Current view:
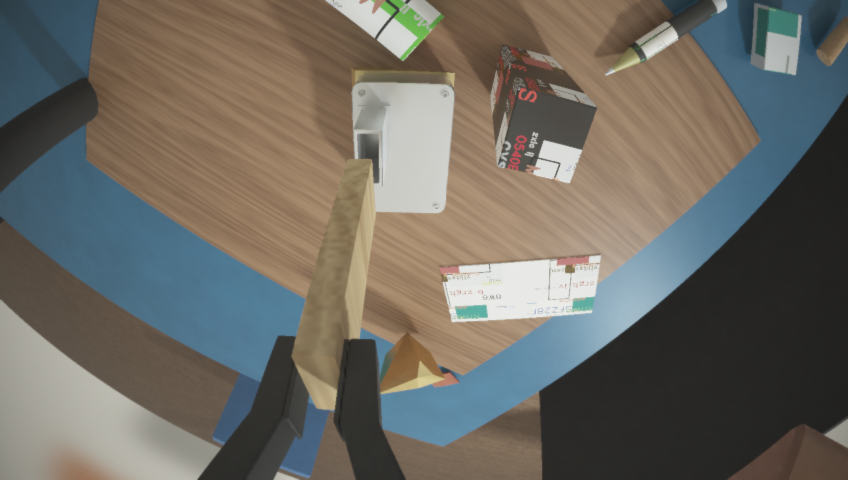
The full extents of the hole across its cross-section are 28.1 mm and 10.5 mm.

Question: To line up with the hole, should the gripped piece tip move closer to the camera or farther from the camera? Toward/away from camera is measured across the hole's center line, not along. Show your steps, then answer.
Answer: Leading end at [362, 188], hole at [368, 159]
Gap along the axis ≈ 34.2 mm
Pushed straight in, it lands at [370, 152]
Its miss has a component of 7.4 px closer to the camera
Scale that way ≈ 1.8 px/mm
Offset = 7.4 / 1.8 = 4.1 mm
So: Farther
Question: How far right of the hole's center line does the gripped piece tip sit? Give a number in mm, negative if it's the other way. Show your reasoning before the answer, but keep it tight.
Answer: Leading end at [362, 188], hole at [368, 159]
Gap along the axis ≈ 34.2 mm
Pushed straight in, it lands at [370, 152]
Its miss has a component of 0.3 px right
Scale that way ≈ 2.02 px/mm
Offset = 0.3 / 2.02 = 0.1 mm
So: 0.1
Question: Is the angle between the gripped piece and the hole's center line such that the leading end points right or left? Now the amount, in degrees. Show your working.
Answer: Leading end at [362, 188]
50 mm back along its center line: [344, 273]
If it were straight, that would be at [344, 273]
The difference has a component of 0.0 px right
At about 3.21 px/mm, that's 0.0 / 3.21 = 0.0 mm
Its rear end leans asin(0.0 / 50) = 0° that way
So: 0°
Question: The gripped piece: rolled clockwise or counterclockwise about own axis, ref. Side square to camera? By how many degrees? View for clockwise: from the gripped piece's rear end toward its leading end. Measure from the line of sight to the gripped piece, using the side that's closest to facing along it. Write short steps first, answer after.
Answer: Across its leading end, its midline runs from [350, 188] to [374, 188]
Square to the camera, that would run from [350, 186] to [373, 191]
So it's rolled about 15° counterclockwise
So: 15° counterclockwise
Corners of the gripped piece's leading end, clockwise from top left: [347, 159], [371, 158], [376, 215], [353, 215]
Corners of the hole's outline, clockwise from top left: [356, 133], [378, 133], [379, 183], [359, 183]
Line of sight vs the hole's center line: 28°
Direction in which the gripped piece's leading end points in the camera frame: [-0.02, -0.63, 0.77]
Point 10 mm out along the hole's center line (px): [366, 168]
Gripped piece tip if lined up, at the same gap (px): [359, 196]
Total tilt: 0°
